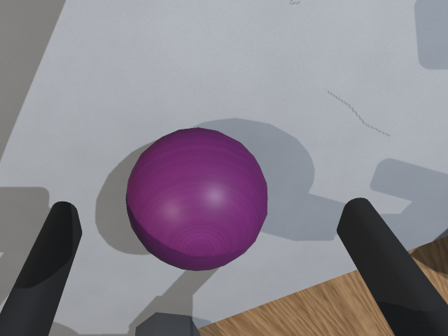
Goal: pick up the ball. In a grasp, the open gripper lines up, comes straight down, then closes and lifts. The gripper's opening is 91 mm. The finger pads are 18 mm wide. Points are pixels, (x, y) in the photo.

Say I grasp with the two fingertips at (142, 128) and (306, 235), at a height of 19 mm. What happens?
It's held firmly, and lifts cleanly.
